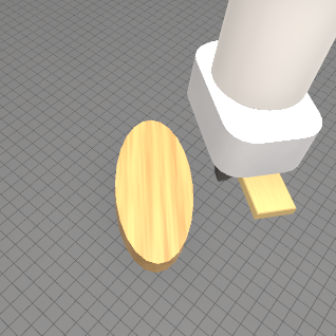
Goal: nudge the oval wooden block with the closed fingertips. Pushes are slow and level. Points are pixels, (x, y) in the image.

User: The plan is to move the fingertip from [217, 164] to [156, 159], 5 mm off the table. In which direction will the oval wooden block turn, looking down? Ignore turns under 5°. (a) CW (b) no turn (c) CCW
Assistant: c
